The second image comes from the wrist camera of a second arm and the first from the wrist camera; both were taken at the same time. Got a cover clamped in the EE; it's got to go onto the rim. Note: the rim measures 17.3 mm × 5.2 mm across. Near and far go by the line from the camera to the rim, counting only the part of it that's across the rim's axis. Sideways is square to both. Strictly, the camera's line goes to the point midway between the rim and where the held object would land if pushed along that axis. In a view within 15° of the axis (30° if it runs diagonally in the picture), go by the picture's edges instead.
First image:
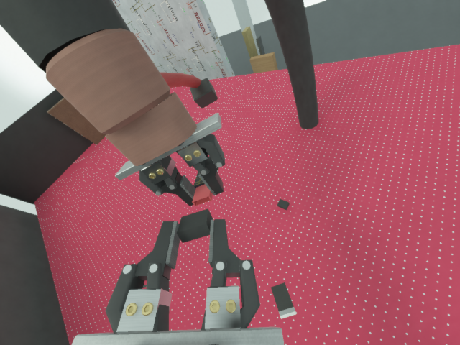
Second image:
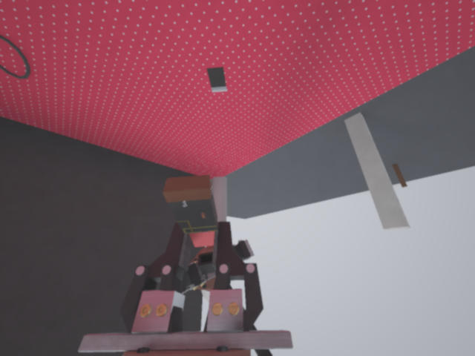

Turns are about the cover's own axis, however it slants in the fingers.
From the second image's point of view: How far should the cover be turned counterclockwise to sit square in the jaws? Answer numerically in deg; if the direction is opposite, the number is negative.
17
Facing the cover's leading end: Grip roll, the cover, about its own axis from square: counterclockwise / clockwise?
clockwise
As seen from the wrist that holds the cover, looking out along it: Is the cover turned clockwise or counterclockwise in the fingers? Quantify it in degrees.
17° counterclockwise
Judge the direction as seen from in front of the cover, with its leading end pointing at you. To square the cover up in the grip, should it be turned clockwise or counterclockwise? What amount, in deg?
17° counterclockwise
